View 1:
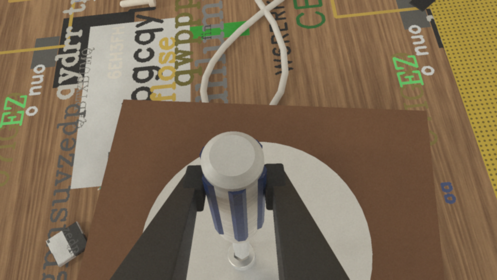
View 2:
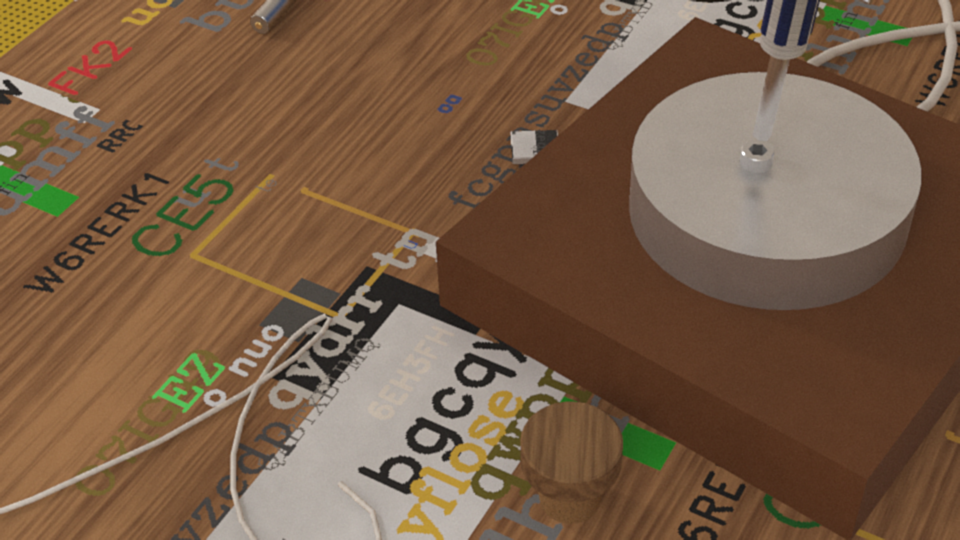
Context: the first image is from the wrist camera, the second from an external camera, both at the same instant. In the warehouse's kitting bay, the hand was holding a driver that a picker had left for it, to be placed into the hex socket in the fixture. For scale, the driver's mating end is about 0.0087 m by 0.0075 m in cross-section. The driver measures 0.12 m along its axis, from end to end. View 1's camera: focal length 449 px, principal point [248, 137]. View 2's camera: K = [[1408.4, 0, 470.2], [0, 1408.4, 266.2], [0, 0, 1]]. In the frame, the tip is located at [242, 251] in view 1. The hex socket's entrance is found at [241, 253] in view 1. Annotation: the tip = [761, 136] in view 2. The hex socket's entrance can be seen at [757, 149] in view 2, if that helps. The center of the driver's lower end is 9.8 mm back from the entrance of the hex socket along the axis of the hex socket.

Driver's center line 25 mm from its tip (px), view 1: [240, 238]
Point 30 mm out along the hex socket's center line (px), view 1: [235, 239]
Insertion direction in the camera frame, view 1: [0.08, 0.46, 0.88]
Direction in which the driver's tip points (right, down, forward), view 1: [0.01, 0.48, 0.88]
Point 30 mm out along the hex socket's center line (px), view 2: [765, 100]
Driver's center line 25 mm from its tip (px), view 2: [771, 95]
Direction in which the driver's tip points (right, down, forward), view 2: [-0.03, 0.69, 0.73]
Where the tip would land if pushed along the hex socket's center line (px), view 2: [759, 152]
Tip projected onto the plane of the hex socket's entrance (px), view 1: [243, 255]

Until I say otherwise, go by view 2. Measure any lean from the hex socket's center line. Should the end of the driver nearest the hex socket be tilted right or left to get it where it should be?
right

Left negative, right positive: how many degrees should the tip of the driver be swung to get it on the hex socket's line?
4°

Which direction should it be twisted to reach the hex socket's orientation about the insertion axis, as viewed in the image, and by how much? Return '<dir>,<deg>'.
clockwise,6

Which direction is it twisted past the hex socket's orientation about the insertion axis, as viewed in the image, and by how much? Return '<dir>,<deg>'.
counterclockwise,6

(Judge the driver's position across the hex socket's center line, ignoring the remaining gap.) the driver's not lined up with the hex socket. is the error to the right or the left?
to the right

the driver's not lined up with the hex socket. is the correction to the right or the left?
to the left

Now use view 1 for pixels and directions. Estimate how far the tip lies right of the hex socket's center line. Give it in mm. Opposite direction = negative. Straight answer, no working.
1.3

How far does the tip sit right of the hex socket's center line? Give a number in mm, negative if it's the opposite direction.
1.3
